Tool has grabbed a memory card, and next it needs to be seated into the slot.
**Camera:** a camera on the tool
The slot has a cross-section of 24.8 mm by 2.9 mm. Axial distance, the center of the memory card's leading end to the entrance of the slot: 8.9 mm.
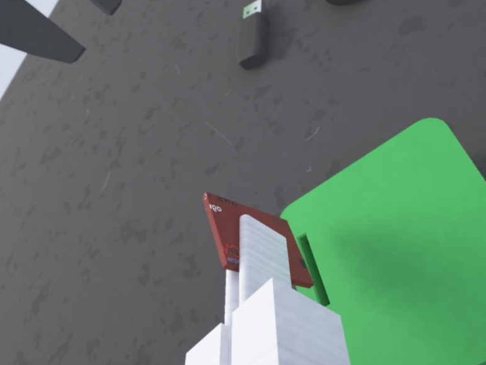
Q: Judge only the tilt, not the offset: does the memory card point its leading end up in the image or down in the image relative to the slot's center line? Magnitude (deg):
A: Up, 8.0°
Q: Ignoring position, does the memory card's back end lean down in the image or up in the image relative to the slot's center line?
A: Down
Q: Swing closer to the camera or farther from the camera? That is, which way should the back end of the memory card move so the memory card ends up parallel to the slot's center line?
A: Closer
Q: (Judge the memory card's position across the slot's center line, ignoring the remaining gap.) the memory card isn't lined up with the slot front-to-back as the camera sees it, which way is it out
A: back, away from the camera
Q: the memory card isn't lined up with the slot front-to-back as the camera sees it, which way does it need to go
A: forward, toward the camera
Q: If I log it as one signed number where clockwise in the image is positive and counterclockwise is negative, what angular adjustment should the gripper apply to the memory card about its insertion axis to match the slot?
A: 4.8°
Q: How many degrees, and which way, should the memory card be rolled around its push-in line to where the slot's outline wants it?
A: 4.8° clockwise.
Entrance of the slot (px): (313, 269)
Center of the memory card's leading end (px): (298, 252)
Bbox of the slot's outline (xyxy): [298, 233, 329, 307]
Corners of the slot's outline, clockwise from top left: (298, 238), (305, 233), (329, 303), (321, 307)
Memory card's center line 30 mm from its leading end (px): (219, 229)
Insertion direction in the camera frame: [0.59, 0.39, 0.71]
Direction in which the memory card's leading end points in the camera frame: [0.71, 0.29, 0.64]
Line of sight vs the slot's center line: 35.3°
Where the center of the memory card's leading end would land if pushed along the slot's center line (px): (313, 261)
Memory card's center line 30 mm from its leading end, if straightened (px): (233, 218)
